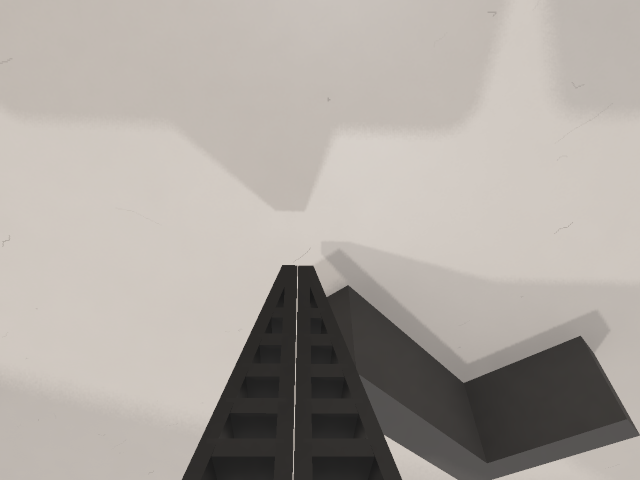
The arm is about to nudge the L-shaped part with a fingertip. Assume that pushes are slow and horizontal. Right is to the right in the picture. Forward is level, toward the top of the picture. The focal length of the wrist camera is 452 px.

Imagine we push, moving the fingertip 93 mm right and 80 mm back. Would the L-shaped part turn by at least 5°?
Yes.

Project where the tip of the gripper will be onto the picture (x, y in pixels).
(549, 416)

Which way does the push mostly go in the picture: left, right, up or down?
right

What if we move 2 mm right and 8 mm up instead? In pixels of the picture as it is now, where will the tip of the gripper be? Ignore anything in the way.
(304, 293)

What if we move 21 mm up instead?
(296, 337)

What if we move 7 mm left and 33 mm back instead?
(279, 347)
